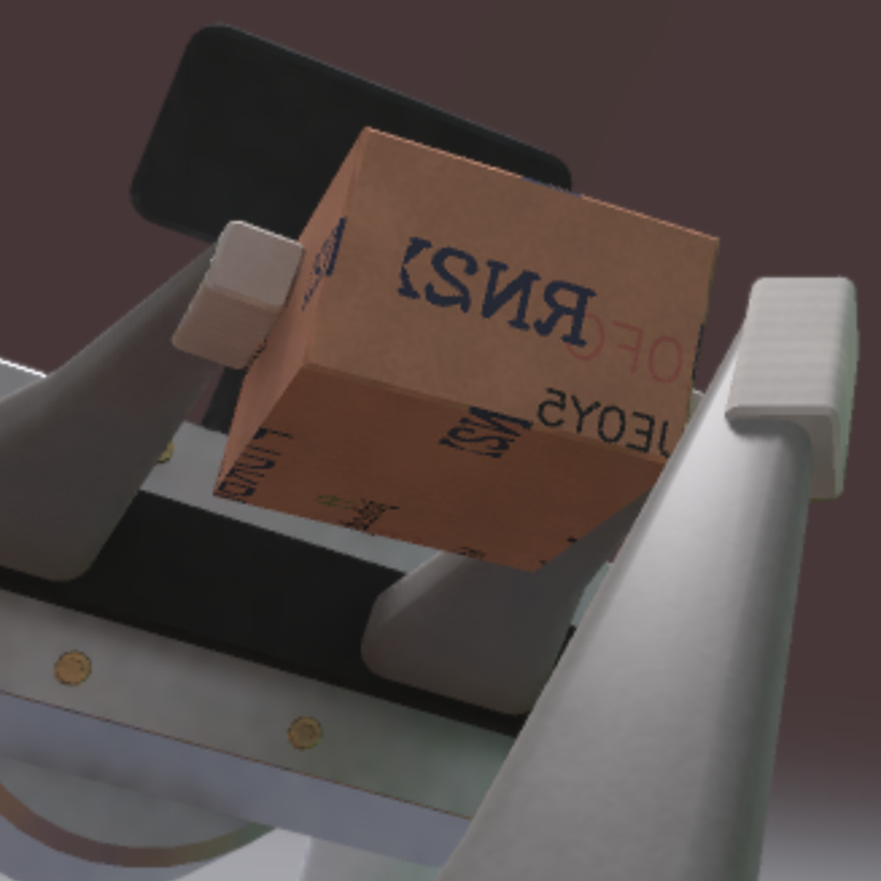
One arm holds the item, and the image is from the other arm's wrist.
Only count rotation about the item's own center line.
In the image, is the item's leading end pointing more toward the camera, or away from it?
toward

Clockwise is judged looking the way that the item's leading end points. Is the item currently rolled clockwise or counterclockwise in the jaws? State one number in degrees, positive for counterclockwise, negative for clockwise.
-4

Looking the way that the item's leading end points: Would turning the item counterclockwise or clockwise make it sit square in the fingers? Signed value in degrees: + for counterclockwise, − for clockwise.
4

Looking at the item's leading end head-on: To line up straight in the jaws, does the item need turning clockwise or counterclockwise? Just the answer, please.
clockwise

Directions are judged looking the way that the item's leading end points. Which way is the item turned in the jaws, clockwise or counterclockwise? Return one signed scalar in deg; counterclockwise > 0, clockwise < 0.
-4
